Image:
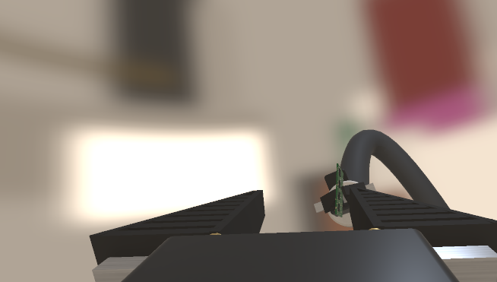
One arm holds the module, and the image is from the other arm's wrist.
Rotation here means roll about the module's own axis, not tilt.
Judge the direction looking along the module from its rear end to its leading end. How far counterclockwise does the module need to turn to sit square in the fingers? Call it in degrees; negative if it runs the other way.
-21
